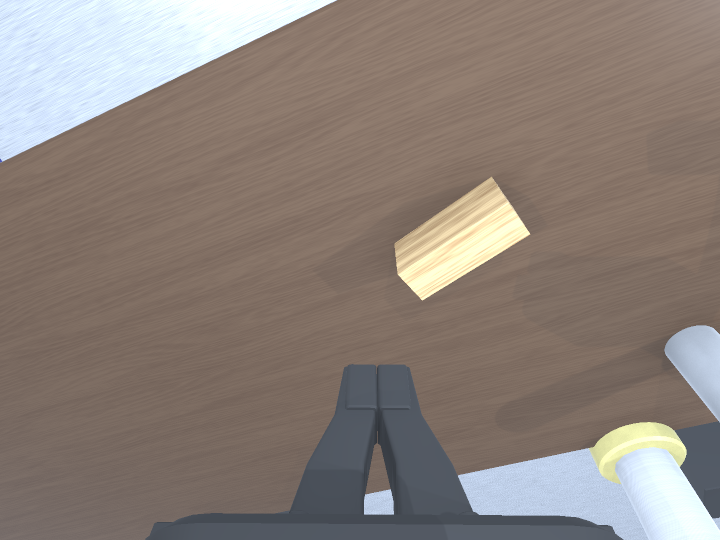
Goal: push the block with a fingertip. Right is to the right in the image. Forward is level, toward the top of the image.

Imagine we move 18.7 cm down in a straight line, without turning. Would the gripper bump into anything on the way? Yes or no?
No
